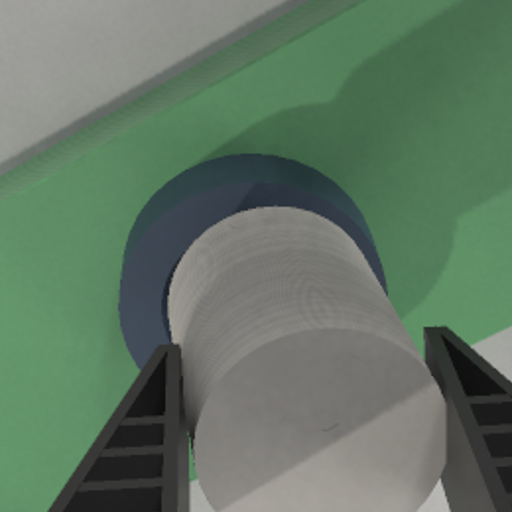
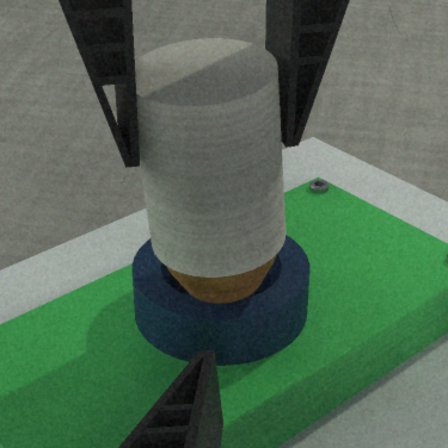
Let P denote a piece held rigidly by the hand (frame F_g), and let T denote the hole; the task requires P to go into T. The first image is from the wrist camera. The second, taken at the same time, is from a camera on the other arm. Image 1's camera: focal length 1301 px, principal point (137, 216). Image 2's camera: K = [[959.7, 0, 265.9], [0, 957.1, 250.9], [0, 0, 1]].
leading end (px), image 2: (223, 278)
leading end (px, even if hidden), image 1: (259, 271)
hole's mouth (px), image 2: (221, 265)

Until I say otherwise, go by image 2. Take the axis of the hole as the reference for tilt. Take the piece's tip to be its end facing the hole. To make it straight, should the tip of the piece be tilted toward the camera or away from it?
The tip should be tilted 2.7° toward the camera.
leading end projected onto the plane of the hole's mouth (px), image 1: (258, 268)
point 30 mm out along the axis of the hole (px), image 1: (263, 408)
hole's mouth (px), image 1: (252, 308)
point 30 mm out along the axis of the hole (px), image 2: (221, 150)

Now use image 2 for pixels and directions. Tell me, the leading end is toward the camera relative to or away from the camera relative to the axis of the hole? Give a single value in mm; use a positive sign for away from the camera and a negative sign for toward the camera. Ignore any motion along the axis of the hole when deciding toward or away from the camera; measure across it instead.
-6.6
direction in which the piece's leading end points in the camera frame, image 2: [0.05, 0.80, 0.60]
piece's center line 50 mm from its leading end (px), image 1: (319, 439)
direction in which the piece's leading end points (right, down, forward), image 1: [-0.05, -0.34, 0.94]
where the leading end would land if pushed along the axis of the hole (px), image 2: (223, 281)
